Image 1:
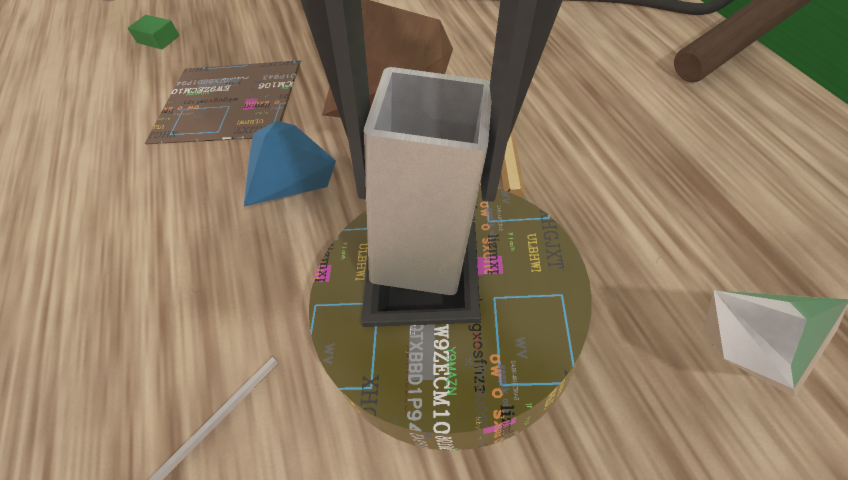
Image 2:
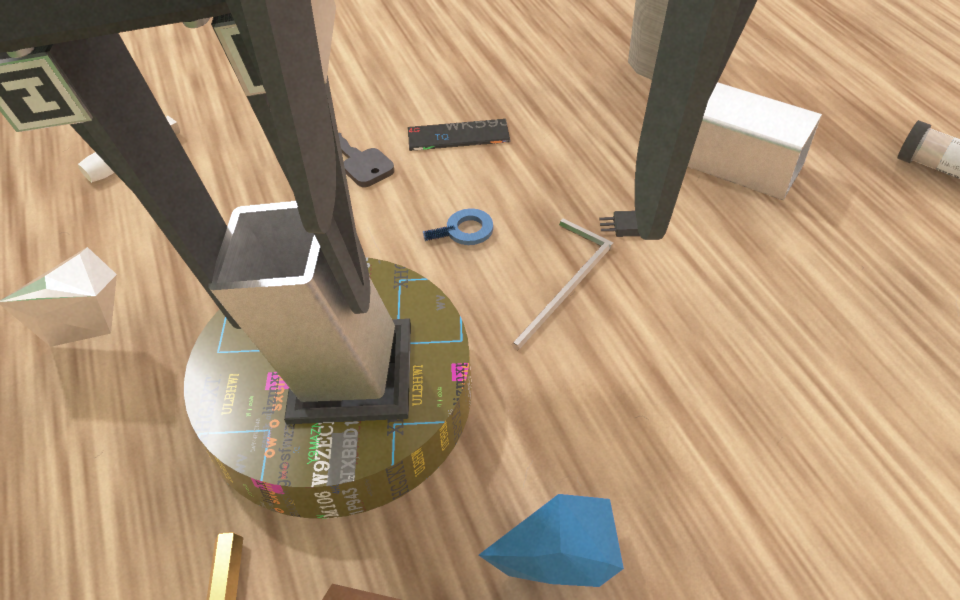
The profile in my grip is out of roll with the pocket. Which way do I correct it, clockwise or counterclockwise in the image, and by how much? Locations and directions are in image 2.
Counterclockwise, by 7°.
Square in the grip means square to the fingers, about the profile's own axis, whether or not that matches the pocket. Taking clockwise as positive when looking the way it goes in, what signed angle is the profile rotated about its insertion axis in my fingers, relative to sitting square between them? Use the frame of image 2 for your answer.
7°
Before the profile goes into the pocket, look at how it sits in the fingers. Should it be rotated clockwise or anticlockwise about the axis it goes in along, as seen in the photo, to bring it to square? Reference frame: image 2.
It should be rotated anticlockwise.
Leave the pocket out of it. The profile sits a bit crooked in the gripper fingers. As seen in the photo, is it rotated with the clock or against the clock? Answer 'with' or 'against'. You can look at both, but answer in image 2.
with
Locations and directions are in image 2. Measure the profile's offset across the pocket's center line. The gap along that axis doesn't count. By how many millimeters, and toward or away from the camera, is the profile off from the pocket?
2 mm toward the camera.
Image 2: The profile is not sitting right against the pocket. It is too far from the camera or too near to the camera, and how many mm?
Too near to the camera, by 2 mm.
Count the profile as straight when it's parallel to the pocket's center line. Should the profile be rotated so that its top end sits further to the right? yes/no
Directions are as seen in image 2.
yes
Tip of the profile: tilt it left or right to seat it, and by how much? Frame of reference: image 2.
Left by 11°
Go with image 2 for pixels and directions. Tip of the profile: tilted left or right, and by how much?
Right by 11°
